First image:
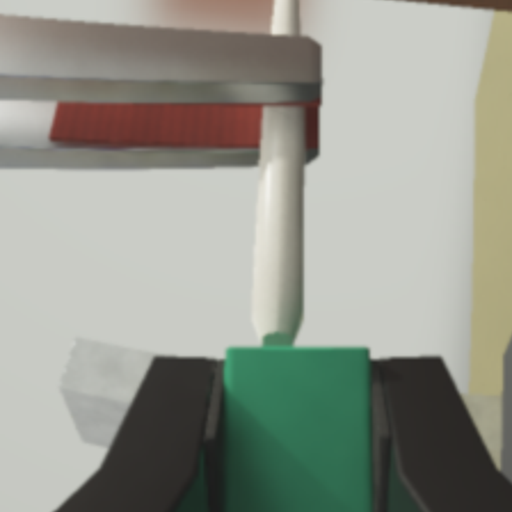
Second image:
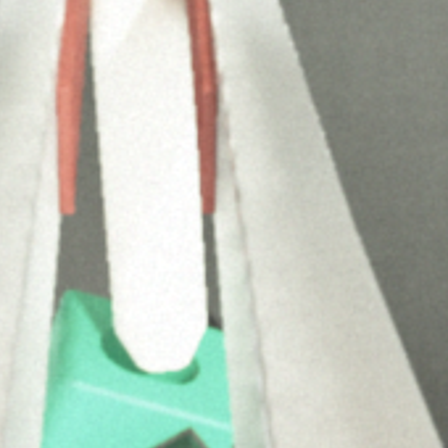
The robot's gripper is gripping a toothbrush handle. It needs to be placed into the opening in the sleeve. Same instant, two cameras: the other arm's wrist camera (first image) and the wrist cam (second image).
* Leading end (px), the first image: [277, 342]
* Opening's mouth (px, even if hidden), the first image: [297, 356]
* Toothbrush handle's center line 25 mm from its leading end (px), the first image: [281, 188]
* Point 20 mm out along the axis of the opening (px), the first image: [297, 203]
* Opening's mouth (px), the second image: [150, 354]
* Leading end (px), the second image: [162, 358]
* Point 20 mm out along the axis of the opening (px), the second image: [215, 188]
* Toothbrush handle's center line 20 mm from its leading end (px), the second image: [150, 178]
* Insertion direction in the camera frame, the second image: [-0.31, 0.89, 0.34]
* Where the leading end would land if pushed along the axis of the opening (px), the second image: [157, 371]
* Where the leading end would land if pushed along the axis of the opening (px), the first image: [277, 355]
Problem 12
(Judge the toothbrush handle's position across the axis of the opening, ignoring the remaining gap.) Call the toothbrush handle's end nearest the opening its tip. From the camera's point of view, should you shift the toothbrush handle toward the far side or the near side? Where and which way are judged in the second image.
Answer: The far side
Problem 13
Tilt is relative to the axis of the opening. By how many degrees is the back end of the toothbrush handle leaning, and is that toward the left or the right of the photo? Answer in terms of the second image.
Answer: 21°, toward the left.
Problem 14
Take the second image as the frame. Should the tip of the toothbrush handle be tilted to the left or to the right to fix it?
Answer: The tip should be tilted to the left.
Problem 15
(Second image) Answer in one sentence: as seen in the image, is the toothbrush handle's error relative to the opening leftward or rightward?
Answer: Its error is rightward.
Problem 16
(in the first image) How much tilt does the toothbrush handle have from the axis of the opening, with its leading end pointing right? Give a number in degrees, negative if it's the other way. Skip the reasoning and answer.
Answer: -1
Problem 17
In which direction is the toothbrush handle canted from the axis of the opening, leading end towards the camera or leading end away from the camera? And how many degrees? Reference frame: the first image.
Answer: 22° towards
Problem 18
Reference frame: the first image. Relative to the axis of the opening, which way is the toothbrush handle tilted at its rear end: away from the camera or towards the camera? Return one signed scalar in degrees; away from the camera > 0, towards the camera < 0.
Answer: 22
